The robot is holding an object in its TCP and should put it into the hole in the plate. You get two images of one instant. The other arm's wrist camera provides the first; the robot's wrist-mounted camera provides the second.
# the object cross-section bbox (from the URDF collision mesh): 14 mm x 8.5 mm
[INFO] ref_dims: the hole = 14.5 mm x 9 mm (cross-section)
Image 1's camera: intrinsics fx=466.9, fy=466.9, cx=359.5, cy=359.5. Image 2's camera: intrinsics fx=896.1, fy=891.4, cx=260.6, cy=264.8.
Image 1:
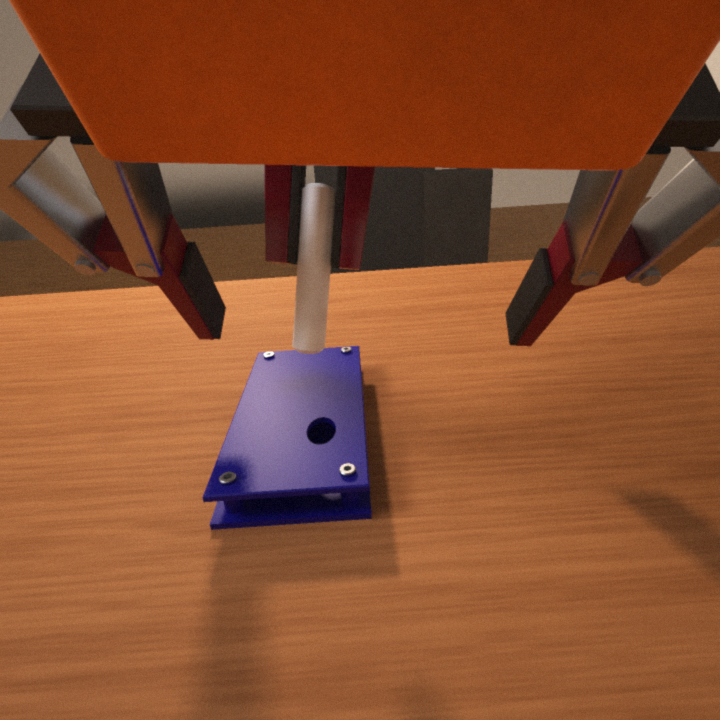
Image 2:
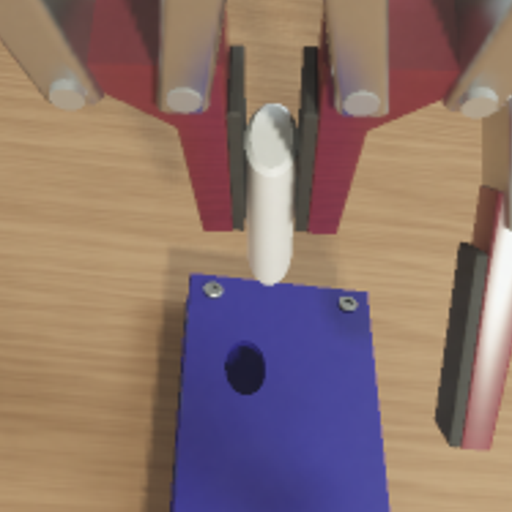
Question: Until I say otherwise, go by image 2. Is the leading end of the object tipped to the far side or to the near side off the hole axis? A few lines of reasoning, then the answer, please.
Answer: If it were straight, the object would be seen about 44° from end-on
It's seen about 27° from end-on
Its rear end leans 44 - 27 = 17° to the near side, so its leading end points to the far side
Answer: Far side

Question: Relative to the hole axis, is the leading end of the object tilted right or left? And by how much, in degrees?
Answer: 6° right

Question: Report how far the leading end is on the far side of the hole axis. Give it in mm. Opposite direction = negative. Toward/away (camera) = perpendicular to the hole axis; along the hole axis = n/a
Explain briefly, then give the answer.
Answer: Image 2: leading end at (269, 254), hole at (245, 367)
Image 1: leading end at (308, 350), hole at (321, 430)
Let g be the gap along the axis, d the offset away from image 2's camera, and s the offset to the right in image 2
s ≈ -0.9 mm
In image 2 it looks 22.6 mm out along the axis: 0.59 g + 0.81 d = 22.6
In image 1 it looks 21.1 mm out along the axis: 0.83 g - 0.54 d + 0.16 s = 21.1
Solving: g = 29.7 mm, d = 6.3 mm
Answer: 6.3

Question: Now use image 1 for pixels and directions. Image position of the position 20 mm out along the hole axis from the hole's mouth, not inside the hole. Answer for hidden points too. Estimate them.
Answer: (314, 371)

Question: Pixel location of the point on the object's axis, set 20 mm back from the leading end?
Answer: (313, 273)

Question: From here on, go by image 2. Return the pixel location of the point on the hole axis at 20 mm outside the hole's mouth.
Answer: (260, 309)

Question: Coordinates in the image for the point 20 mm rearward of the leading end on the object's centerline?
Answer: (270, 203)

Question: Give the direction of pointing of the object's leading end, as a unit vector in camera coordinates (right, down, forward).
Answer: [0.00, 0.44, 0.90]

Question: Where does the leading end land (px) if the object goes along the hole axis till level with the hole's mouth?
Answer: (246, 344)

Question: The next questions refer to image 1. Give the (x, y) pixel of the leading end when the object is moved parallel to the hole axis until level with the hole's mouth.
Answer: (319, 442)

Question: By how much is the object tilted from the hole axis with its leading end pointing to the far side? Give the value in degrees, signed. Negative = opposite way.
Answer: -15

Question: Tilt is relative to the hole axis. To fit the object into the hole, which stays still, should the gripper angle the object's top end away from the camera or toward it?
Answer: Angle the top end 15 degrees toward the camera.
